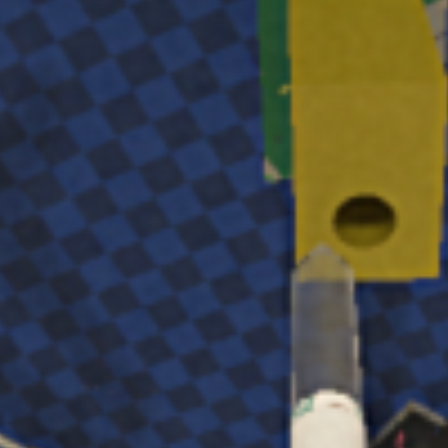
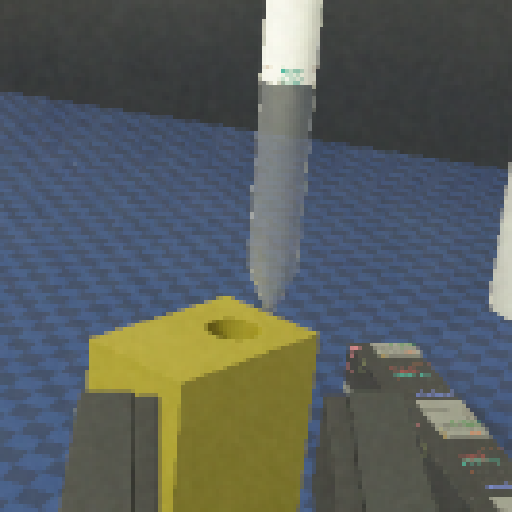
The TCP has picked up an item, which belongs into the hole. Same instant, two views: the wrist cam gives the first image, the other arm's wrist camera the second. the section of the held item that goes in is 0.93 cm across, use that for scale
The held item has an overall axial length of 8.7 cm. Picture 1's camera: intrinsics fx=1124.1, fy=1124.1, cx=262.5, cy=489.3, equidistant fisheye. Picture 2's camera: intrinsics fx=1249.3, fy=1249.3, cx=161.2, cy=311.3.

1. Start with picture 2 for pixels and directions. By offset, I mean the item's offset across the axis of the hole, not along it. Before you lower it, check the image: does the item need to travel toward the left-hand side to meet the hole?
Yes

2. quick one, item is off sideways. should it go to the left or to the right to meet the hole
to the left

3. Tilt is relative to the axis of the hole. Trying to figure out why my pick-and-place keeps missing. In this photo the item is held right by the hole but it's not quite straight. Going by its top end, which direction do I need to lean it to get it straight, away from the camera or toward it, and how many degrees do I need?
Away from the camera, 2°

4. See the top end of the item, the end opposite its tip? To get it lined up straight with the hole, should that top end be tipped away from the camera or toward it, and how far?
Away from the camera, 2 degrees.

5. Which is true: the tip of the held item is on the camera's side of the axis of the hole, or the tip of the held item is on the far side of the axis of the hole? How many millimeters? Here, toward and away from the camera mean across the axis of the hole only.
camera's side, 4 mm

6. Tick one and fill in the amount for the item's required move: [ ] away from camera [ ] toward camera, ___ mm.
Away from camera, 4 mm

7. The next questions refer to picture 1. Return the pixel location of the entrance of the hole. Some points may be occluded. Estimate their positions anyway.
(364, 222)

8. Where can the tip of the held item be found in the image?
(321, 250)

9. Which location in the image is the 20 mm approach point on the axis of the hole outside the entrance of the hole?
(373, 292)

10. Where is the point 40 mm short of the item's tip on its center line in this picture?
(327, 406)

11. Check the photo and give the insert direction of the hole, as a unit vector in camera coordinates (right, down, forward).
[0.01, -0.71, 0.70]

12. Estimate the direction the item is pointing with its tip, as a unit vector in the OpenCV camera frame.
[0.02, -0.68, 0.73]

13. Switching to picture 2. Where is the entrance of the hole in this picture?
(233, 328)

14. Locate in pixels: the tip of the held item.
(269, 307)

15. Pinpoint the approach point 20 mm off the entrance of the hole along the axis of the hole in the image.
(242, 228)

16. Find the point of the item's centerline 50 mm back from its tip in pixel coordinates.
(291, 37)

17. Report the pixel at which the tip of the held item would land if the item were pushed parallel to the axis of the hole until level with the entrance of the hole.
(266, 339)

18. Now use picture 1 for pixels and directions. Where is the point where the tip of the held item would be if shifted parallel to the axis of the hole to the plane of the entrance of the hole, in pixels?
(320, 229)
